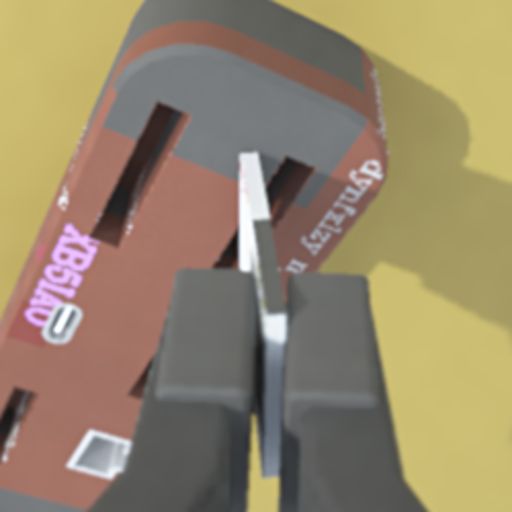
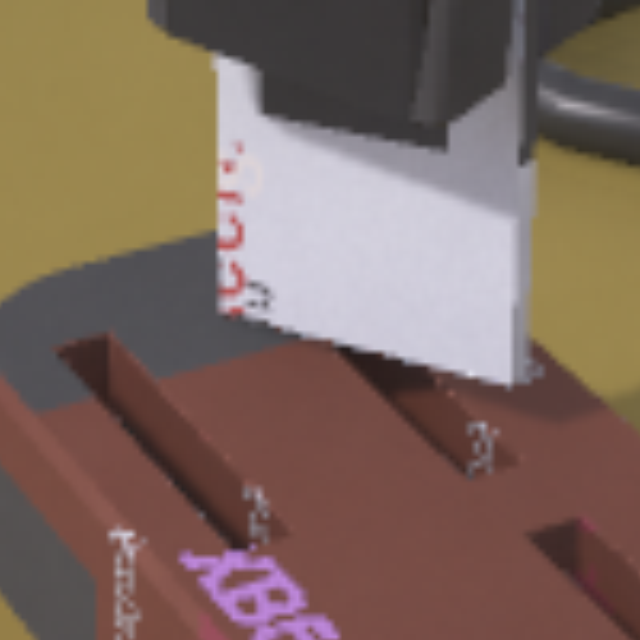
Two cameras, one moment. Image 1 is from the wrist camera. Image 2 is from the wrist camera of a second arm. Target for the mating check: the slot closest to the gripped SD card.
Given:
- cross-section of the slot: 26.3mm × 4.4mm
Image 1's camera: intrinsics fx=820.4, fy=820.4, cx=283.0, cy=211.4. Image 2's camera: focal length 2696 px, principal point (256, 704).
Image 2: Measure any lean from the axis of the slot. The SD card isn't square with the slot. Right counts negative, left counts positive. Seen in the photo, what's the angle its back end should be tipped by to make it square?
-4°

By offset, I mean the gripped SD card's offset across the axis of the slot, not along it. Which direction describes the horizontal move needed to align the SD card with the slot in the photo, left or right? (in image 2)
Right

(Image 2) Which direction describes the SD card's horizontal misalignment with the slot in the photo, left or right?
Left

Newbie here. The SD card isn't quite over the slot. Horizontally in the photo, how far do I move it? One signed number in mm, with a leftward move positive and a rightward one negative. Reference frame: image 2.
-1.8 mm

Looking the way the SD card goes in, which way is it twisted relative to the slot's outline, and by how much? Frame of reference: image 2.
Counterclockwise, 25°

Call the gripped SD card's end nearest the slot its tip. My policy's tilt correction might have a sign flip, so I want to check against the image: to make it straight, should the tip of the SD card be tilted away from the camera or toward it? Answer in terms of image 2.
The tip should be tilted away from the camera.

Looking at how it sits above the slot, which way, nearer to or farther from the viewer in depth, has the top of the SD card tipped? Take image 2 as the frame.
Away from the viewer

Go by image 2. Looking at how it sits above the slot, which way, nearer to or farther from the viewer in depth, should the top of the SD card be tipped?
Toward the viewer
